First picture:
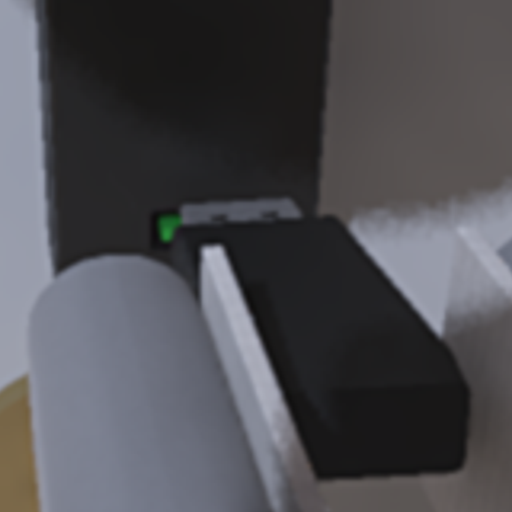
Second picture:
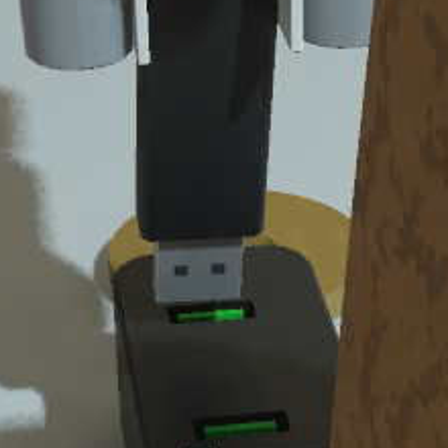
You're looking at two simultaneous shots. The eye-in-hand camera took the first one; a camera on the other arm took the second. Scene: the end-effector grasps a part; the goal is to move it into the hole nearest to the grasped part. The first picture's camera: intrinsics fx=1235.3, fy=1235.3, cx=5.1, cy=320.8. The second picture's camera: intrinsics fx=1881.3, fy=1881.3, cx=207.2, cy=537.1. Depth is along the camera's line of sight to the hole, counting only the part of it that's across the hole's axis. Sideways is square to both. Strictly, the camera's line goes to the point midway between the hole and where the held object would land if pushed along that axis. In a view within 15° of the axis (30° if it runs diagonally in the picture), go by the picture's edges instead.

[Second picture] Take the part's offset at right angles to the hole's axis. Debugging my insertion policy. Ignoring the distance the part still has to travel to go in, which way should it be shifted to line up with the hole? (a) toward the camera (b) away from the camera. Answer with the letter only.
b
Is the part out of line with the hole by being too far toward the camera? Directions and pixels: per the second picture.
Yes
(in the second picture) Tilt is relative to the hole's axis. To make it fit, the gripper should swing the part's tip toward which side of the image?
Right
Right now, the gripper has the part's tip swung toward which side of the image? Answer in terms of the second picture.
Left
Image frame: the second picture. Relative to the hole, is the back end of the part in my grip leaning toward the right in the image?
Yes
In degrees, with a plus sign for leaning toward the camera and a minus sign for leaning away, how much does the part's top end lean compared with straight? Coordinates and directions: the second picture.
+8.8°
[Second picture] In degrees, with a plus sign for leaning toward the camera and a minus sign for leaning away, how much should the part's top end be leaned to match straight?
-8.8°
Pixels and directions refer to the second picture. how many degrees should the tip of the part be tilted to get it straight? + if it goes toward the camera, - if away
+8.8°
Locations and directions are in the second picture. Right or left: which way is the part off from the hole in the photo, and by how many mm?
Left, 2 mm
